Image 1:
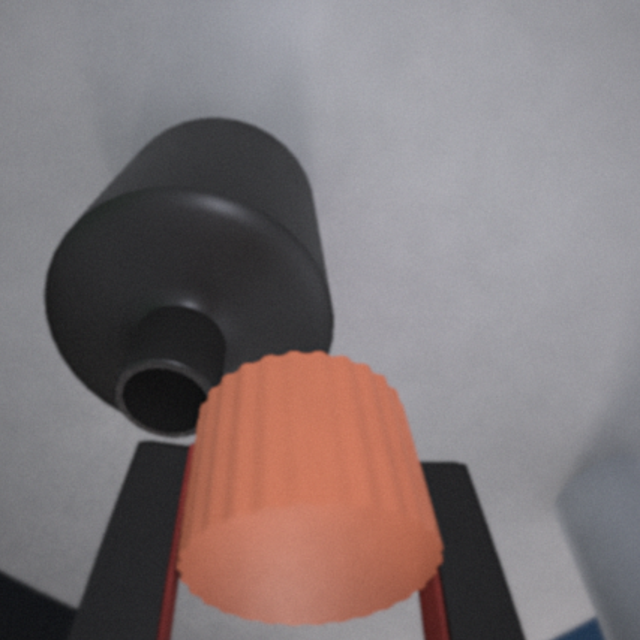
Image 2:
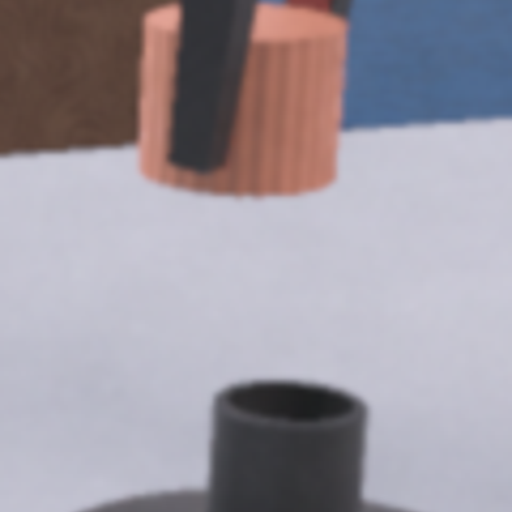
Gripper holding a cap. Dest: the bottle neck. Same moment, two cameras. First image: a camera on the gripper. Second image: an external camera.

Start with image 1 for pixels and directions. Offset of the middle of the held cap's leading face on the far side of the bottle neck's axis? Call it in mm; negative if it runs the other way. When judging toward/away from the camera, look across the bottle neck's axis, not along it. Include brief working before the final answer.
Image 1: leading end at (302, 432), bottle neck at (165, 402)
Image 2: leading end at (236, 173), bottle neck at (290, 401)
Let g be the gap along the axis, d the offset away from image 1's camera, and s the offset to the right in image 1
s ≈ 22.0 mm
In image 1 it looks -0.3 mm out along the axis: 0.7 g + 0.71 d - 0.11 s = -0.3
In image 2 it looks 32.0 mm out along the axis: 0.95 g - 0.13 d + 0.28 s = 32.0
Solving: g = 24.3 mm, d = -21.0 mm
Final answer: -21.0

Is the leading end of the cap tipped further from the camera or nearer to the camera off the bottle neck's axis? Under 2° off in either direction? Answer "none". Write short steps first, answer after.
If it were straight, the cap would be seen about 46° from end-on
It's seen about 46° from end-on
Its rear end leans 46 - 46 = 0°
Final answer: none
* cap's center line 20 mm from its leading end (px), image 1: (310, 560)
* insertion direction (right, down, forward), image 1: [-0.04, -0.44, 0.90]
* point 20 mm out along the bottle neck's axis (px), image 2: (300, 260)
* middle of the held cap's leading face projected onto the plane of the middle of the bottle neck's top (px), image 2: (226, 337)
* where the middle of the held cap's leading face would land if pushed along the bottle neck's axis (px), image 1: (296, 330)
